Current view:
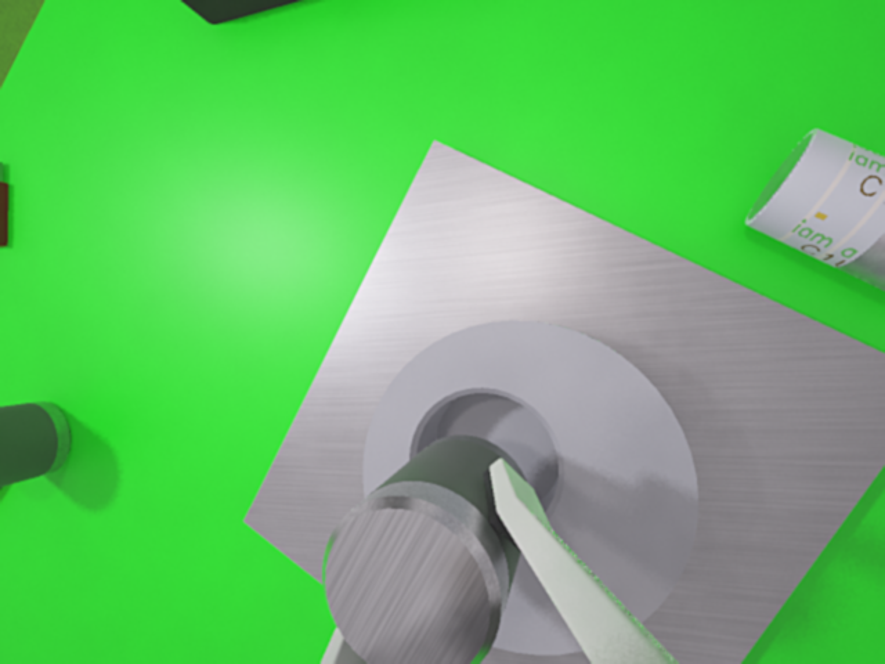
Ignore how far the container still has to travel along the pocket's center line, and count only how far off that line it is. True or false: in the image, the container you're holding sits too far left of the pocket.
True
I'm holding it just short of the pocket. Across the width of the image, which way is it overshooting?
To the left.
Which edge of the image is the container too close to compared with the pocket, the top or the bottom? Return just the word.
bottom
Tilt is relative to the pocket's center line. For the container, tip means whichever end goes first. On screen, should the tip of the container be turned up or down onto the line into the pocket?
down
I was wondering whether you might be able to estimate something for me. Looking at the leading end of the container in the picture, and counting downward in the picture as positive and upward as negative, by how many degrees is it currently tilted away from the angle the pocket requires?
-2°
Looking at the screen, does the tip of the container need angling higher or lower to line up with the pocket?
Lower
